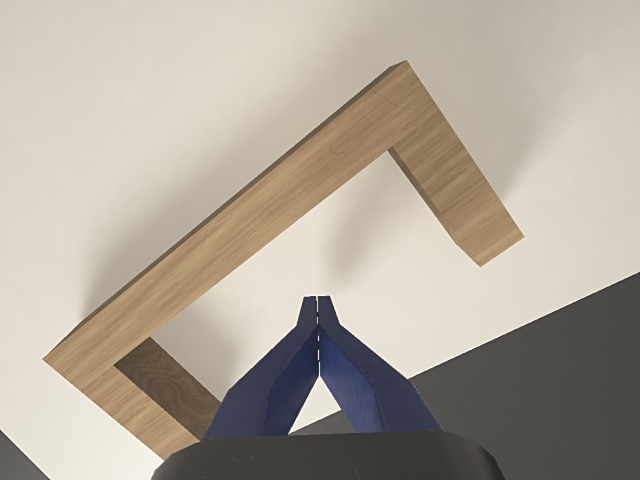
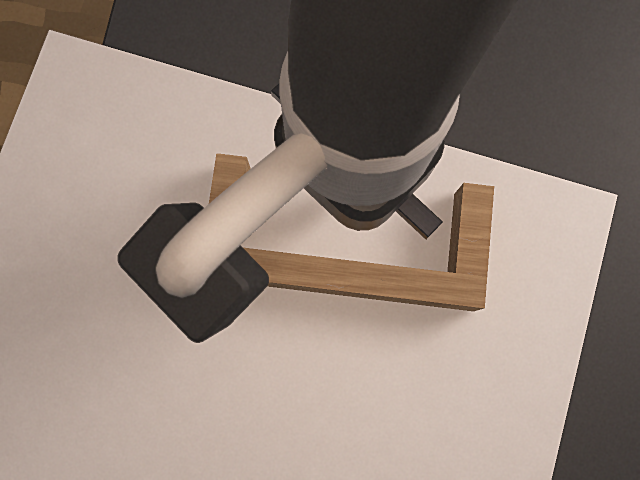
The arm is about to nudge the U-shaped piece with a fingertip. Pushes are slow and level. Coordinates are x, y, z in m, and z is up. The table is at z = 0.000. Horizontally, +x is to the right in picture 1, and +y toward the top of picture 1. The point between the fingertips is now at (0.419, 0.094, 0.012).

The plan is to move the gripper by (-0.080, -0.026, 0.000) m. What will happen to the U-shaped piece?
It slides, and turns clockwise by about 10° (seen from above).

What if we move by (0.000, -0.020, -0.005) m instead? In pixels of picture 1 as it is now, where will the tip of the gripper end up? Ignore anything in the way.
(317, 362)

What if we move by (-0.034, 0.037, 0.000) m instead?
(203, 213)
